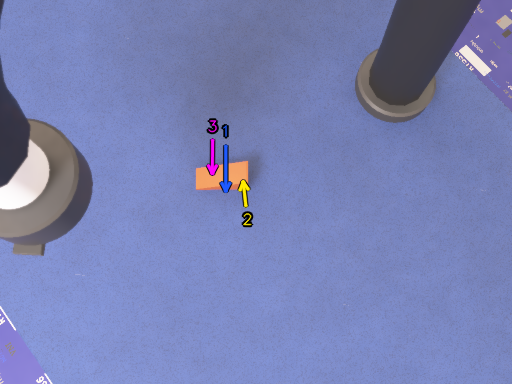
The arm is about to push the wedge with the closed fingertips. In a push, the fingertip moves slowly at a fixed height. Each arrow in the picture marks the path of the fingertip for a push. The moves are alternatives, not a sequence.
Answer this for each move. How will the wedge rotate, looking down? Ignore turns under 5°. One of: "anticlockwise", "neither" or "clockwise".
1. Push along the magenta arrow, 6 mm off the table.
anticlockwise
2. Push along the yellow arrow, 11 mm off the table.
anticlockwise
